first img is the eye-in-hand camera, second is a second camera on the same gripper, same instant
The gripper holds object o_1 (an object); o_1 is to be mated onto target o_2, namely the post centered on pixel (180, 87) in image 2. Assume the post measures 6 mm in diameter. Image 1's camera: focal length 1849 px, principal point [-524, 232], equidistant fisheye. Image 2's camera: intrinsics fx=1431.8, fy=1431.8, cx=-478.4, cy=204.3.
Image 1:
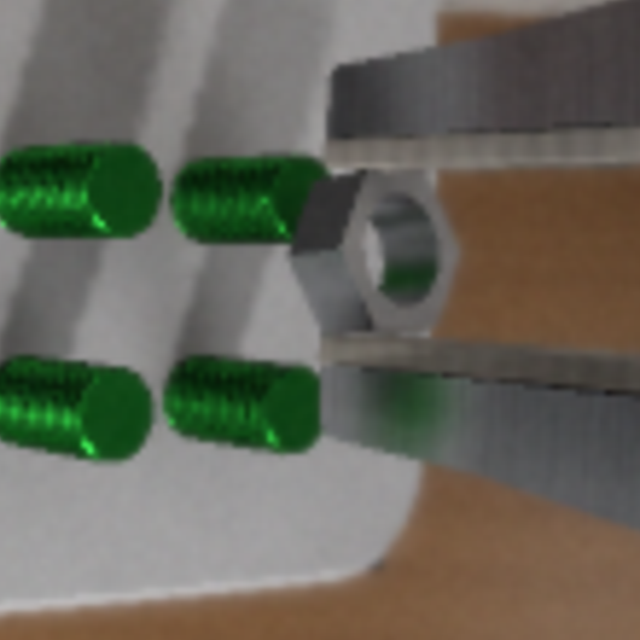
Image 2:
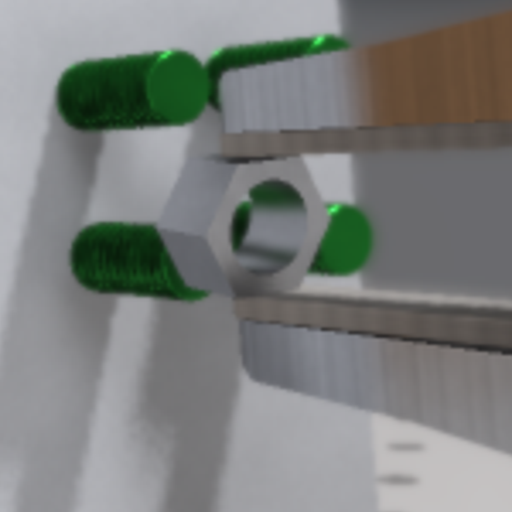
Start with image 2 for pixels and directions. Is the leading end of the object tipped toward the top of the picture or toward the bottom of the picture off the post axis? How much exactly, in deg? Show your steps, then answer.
Leading end at [214, 217]
10 mm back along its center line: [327, 238]
If it were straight, that would be at [327, 219]
The difference has a component of 18.5 px toward the bottom of the picture
At about 14.85 px/mm, that's 18.5 / 14.85 = 1.2 mm
Its back end leans asin(1.2 / 10) = 7° that way, so its leading end points toward the top of the picture
Final answer: Up, 7°
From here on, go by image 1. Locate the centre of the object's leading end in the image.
[345, 258]
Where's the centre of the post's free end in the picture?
[298, 410]
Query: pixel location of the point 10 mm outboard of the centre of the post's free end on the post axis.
[408, 424]
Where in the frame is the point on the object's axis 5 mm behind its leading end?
[401, 250]
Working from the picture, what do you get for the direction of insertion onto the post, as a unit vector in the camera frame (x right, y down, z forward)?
[-0.30, -0.01, 0.95]
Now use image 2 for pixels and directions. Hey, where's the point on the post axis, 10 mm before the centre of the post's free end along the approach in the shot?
[287, 77]
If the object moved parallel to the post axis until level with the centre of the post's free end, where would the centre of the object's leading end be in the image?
[183, 216]
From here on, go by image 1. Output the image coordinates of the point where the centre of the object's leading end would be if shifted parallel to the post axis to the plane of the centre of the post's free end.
[313, 257]
